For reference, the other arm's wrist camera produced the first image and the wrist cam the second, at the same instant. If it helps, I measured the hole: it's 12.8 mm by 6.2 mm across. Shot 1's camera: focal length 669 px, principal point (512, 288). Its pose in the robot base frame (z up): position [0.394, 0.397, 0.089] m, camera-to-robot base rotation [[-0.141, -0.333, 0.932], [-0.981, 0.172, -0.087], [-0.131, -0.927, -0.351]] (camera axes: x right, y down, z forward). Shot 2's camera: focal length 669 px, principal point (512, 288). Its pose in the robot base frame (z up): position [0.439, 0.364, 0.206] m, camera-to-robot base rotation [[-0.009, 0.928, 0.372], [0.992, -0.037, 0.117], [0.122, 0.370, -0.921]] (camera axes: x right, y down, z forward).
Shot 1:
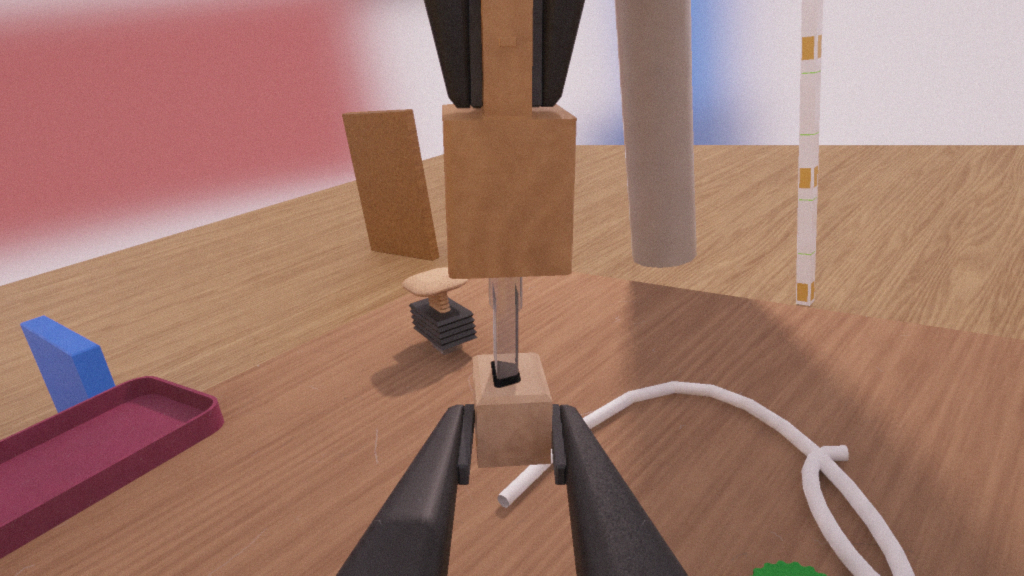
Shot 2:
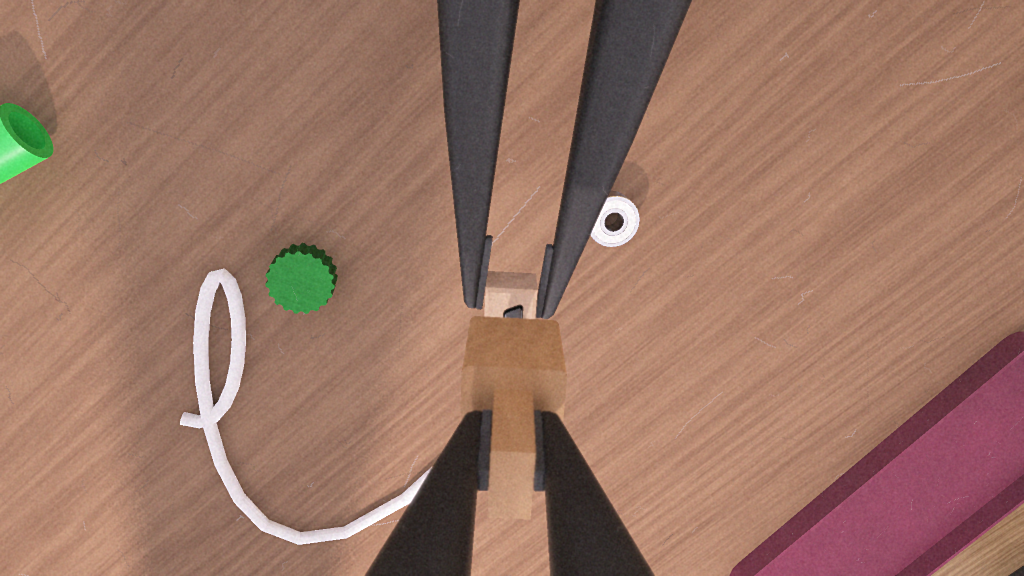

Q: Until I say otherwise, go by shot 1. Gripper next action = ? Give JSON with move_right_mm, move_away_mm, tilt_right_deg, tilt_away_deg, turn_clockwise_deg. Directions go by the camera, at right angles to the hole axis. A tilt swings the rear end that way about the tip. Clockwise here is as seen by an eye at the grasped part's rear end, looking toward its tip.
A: {"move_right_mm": 0.0, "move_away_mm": 0.2, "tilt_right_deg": 0, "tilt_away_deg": 0, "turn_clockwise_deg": 0}

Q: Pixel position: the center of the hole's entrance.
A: (505, 373)

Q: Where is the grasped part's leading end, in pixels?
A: (505, 366)

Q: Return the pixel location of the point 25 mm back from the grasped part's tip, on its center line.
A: (505, 260)

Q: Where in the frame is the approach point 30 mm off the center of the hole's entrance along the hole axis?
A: (505, 244)

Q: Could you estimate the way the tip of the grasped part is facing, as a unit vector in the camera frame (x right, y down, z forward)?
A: [0.00, 0.93, 0.36]

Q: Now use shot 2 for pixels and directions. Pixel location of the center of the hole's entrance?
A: (512, 323)

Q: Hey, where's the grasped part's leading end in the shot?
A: (512, 324)

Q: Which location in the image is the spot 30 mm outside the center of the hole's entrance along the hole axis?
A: (511, 367)

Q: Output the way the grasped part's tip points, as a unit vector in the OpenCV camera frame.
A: [0.00, -0.34, 0.94]

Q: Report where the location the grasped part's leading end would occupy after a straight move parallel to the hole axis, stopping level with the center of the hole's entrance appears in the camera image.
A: (512, 322)

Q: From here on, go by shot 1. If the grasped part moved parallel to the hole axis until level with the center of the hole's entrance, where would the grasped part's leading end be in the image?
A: (505, 373)
